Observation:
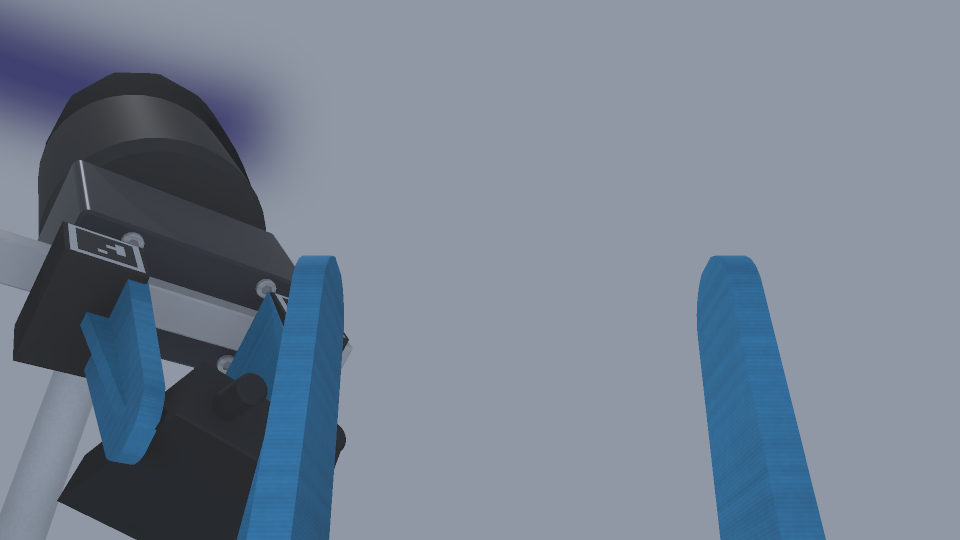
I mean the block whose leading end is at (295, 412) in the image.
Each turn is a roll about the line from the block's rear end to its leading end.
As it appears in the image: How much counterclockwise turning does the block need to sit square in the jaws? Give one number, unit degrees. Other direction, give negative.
18

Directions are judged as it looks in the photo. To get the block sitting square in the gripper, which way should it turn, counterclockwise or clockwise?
Counterclockwise
